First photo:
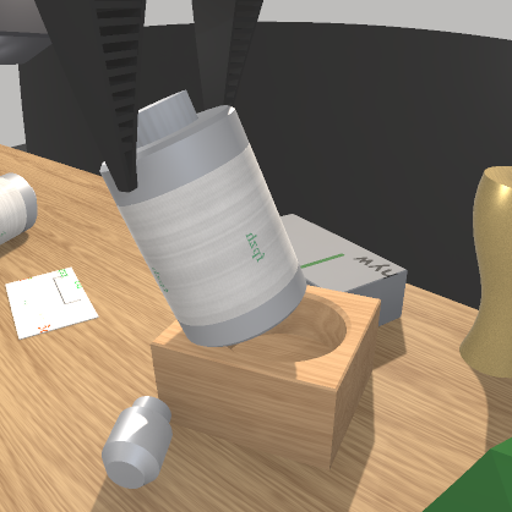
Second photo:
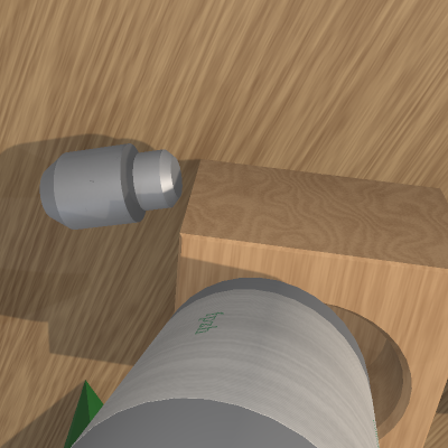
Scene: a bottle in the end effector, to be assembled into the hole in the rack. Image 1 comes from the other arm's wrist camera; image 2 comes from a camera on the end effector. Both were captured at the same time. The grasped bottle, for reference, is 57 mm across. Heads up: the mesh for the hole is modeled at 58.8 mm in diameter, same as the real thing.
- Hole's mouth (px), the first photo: (282, 322)
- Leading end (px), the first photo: (246, 308)
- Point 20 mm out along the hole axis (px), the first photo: (283, 283)
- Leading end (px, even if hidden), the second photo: (258, 380)
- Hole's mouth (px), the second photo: (299, 385)
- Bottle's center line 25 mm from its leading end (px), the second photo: (244, 432)
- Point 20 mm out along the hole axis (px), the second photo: (301, 447)
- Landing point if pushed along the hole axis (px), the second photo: (259, 348)
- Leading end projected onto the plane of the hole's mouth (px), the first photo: (247, 330)
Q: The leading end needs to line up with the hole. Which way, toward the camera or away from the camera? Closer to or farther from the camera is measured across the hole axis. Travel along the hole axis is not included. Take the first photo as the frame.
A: Away
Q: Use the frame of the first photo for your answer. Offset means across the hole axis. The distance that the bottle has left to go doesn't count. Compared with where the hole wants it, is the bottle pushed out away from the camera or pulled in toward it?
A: Pulled in
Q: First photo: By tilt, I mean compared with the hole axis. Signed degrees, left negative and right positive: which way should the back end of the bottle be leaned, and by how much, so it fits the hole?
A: +21.9°
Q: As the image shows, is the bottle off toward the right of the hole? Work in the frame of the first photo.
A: No
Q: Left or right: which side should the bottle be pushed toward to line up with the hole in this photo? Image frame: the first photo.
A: right
